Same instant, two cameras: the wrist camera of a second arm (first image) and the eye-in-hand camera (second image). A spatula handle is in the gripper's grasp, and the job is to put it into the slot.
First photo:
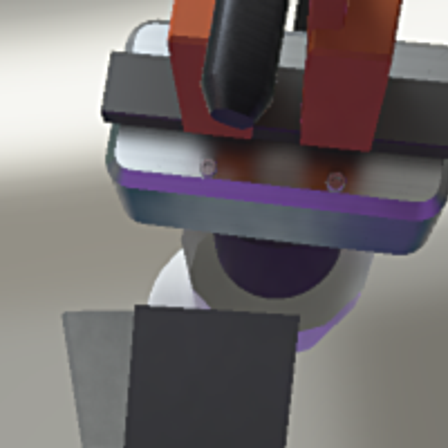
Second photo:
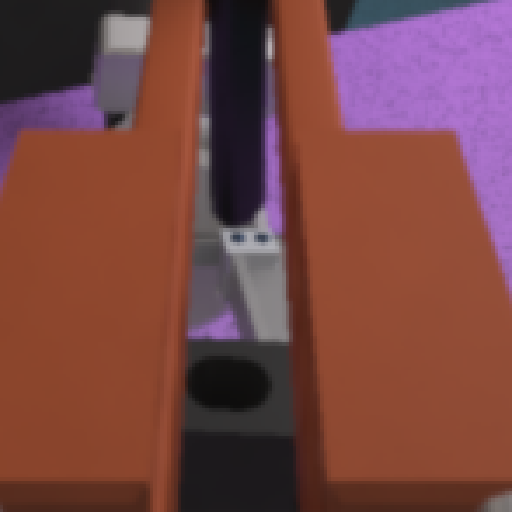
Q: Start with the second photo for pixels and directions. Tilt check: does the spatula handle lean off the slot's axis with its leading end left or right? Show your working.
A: Leading end at [237, 218]
30 mm back along its center line: [237, 95]
If it were straight, that would be at [248, 81]
The difference has a component of 9.5 px left
At about 5.47 px/mm, that's 9.5 / 5.47 = 1.7 mm
Its back end leans asin(1.7 / 30) = 3° that way, so its leading end points right
Final answer: right
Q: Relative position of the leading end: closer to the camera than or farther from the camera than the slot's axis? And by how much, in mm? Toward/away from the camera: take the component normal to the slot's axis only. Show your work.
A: The second photo: leading end at [237, 218], slot at [227, 382]
The first photo: leading end at [232, 119], slot at [221, 318]
Let g be the gap along the axis, d the offset away from the second photo's camera, and s the offset to the right in the second photo
s ≈ -0.6 mm
In the second photo it looks 28.0 mm out along the axis: 0.7 g + 0.71 d = 28.0
In the first photo it looks 28.5 mm out along the axis: 0.99 g + 0.11 d - 0.02 s = 28.5
Solving: g = 27.4 mm, d = 12.4 mm
Final answer: farther, 12.4 mm
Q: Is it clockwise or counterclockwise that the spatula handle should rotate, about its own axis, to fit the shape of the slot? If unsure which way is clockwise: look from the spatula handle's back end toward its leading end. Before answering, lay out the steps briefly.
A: Across its leading end, its midline runs from [222, 225] to [253, 212]
Matched to the slot, that would run from [220, 218] to [255, 218]
So it's rolled about 28° counterclockwise
Final answer: clockwise
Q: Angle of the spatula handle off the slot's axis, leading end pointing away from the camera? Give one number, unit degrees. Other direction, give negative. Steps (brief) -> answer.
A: If it were straight, the spatula handle would be seen about 54° from end-on
It's seen about 45° from end-on
Its back end leans 54 - 45 = 9° closer to the camera, so its leading end points farther from the camera
Final answer: 9
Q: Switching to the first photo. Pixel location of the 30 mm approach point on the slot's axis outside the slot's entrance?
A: [239, 129]
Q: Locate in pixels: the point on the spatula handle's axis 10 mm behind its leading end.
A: [243, 52]
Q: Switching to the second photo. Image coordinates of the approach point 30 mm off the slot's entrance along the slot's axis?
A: [238, 249]
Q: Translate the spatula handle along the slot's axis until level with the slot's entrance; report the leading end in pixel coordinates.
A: [229, 333]
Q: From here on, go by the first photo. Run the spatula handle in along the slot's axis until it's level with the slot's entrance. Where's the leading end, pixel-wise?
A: [214, 308]
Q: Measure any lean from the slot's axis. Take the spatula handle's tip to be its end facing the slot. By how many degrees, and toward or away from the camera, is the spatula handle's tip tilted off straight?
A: 9 degrees, toward the camera.
